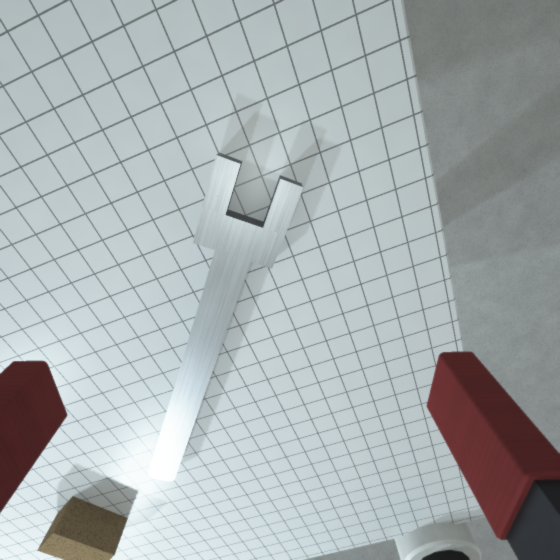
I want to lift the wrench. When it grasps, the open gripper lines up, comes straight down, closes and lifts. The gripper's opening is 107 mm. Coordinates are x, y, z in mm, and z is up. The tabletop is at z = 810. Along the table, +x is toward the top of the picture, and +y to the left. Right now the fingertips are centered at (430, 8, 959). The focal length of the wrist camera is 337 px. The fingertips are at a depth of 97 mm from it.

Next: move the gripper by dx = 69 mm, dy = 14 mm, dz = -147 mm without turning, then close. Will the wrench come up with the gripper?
No
